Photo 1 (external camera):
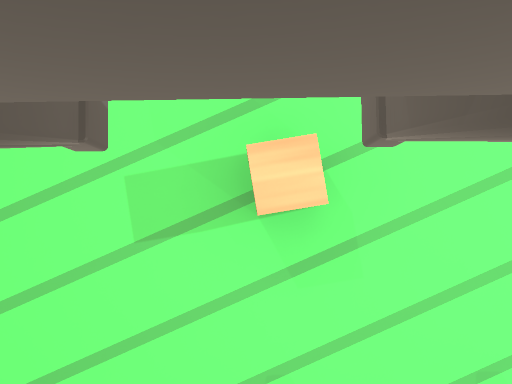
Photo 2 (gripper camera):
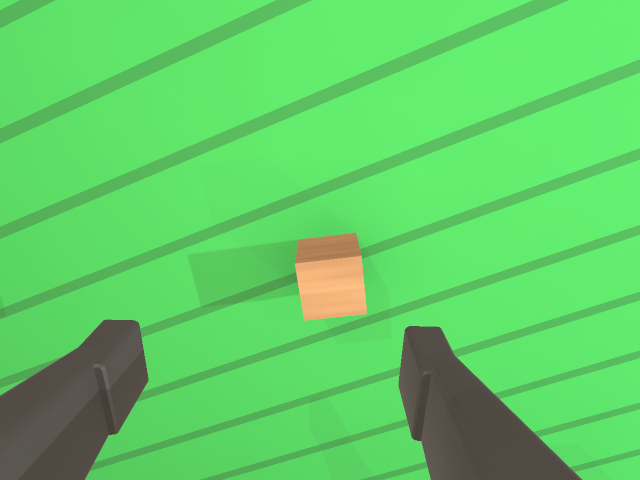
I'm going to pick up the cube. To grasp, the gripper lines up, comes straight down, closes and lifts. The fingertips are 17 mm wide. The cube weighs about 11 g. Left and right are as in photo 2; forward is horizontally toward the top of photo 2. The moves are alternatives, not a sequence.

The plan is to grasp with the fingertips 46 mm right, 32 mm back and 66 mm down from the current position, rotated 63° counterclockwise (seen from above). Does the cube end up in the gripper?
No.

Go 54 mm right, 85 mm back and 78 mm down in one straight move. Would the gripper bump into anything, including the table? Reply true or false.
false

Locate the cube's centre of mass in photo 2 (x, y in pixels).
[331, 274]

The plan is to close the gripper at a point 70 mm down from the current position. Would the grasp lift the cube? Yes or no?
Yes

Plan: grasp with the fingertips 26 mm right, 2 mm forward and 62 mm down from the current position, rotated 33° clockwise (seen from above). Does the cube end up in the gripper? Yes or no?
No

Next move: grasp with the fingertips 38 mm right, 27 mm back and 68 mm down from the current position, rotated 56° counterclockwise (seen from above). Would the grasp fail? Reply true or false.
true

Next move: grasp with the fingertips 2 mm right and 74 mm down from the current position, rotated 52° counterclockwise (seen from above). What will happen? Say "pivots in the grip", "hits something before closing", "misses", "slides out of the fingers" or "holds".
slides out of the fingers

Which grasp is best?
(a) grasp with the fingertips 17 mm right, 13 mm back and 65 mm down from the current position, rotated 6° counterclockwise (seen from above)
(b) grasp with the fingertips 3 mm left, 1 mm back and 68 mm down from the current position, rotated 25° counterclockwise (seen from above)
(a)

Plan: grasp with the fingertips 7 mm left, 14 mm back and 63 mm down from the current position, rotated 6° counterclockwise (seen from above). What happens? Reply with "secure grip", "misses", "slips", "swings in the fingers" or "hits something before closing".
hits something before closing

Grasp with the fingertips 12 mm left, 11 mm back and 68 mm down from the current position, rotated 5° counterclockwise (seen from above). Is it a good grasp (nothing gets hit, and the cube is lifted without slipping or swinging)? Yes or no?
No

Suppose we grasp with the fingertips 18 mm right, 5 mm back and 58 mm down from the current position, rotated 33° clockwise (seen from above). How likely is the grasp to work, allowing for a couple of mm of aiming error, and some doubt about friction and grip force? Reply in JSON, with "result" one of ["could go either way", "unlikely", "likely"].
{"result": "could go either way"}
